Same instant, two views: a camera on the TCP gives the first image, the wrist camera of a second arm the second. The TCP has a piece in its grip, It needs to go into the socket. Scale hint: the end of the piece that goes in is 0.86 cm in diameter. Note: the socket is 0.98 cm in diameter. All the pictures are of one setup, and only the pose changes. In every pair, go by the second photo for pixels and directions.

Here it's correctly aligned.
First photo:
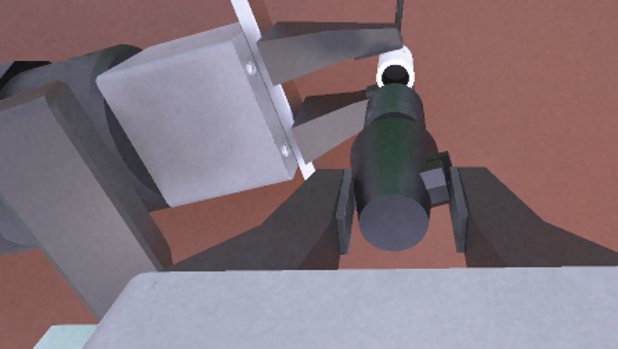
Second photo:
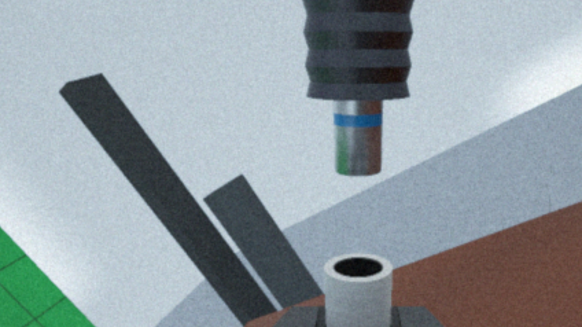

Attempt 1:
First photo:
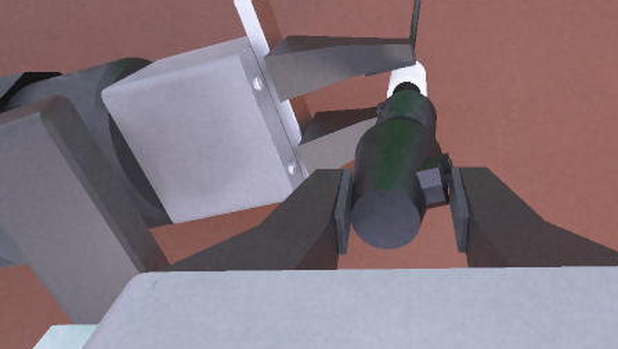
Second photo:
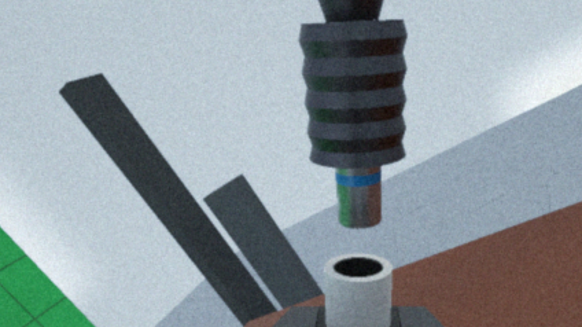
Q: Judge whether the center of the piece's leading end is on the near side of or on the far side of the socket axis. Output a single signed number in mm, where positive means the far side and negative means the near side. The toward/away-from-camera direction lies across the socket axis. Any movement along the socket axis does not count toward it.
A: 1.6

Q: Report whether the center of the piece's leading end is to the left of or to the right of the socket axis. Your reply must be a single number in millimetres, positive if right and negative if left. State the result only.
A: 0.4

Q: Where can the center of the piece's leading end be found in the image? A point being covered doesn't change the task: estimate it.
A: (360,221)
